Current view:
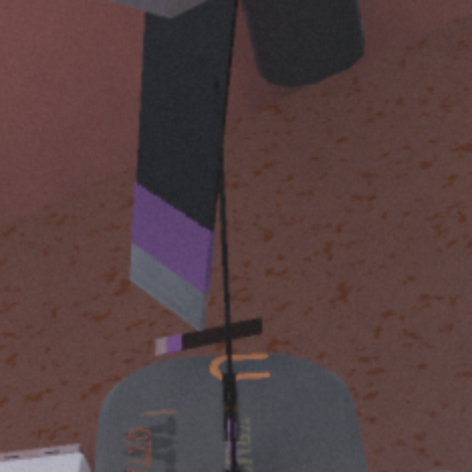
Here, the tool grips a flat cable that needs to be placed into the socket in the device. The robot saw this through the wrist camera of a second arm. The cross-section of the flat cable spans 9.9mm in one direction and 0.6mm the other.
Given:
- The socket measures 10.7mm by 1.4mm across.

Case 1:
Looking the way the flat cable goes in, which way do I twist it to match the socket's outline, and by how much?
Clockwise, 40°

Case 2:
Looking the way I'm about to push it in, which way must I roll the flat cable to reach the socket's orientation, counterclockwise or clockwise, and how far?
Clockwise, 40°.

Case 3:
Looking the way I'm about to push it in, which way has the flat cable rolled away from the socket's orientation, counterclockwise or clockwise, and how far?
Counterclockwise, 40°.

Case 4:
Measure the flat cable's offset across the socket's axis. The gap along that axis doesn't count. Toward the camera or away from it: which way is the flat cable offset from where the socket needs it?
Away

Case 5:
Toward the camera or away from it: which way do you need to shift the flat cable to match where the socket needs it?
Toward

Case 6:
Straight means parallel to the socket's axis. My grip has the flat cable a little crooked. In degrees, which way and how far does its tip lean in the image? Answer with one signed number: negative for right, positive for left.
8°

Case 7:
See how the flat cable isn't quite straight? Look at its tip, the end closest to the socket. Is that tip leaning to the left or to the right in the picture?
Left

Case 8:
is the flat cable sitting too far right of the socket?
no
